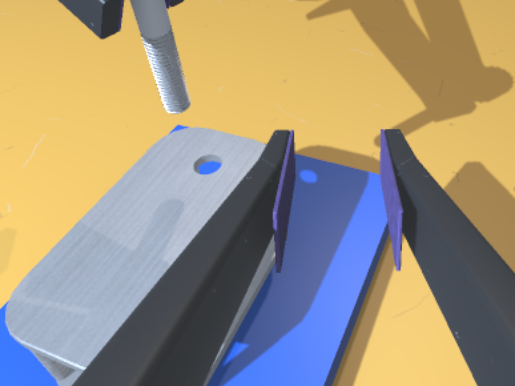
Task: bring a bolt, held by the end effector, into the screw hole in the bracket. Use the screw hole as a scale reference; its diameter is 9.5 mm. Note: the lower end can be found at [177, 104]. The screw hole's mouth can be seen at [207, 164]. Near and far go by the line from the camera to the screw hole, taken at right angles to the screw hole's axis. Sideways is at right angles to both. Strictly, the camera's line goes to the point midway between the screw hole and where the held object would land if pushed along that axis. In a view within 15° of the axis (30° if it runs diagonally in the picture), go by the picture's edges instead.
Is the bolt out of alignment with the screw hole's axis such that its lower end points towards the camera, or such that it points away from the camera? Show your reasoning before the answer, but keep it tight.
Lower end at [177, 104]
30 mm back along its center line: [154, 24]
If it were straight, that would be at [150, 14]
The difference has a component of 9.7 px towards the camera
At about 1.77 px/mm, that's 9.7 / 1.77 = 5.5 mm
Its tail end leans asin(5.5 / 30) = 11° that way, so its lower end points away from the camera
Answer: away

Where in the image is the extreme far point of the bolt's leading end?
[175, 95]

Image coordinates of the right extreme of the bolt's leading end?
[190, 101]

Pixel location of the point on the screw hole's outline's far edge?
[205, 155]

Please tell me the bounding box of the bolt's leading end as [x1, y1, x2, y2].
[164, 95, 190, 114]

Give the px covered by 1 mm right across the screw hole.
3.1

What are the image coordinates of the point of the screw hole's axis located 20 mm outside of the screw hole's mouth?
[195, 118]

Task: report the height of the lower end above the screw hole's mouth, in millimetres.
27.4 mm

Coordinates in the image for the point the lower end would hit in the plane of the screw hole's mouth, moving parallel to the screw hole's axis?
[196, 169]
